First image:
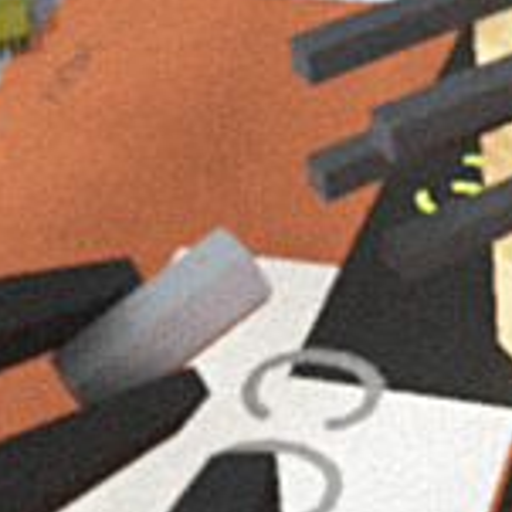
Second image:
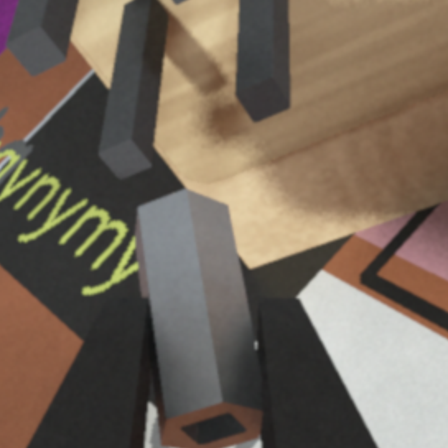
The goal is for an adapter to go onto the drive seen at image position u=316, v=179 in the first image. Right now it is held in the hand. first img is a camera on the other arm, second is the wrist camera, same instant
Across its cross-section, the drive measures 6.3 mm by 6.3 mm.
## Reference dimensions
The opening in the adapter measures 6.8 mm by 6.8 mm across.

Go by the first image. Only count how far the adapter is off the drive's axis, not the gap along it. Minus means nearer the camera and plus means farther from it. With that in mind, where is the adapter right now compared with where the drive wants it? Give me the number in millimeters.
-8.6 mm
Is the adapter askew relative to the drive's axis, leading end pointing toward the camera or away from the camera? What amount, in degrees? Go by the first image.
3° toward
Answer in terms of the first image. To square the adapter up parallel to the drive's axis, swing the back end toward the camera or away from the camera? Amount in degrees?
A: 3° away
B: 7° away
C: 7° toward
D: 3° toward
D
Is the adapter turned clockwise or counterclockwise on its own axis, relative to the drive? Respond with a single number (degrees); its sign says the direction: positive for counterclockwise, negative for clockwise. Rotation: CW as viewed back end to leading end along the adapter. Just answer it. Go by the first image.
-7
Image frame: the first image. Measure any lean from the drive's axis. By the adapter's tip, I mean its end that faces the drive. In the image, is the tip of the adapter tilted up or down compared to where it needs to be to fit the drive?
up
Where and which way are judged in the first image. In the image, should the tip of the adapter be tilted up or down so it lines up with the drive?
down
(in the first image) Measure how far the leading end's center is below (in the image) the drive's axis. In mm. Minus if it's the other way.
7.6
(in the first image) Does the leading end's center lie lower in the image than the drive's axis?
Yes
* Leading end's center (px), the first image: (246, 263)
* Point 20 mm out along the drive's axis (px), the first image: (205, 228)
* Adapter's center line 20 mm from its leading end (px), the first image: (142, 343)
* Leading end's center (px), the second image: (180, 220)
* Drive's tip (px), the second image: (125, 159)
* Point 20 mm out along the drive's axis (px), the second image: (111, 252)
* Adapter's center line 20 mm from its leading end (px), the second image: (199, 341)
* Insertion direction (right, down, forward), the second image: [0.04, -0.80, 0.60]
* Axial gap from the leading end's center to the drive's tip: 18.5 mm
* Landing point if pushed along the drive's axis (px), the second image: (187, 134)
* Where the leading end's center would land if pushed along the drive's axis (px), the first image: (351, 215)
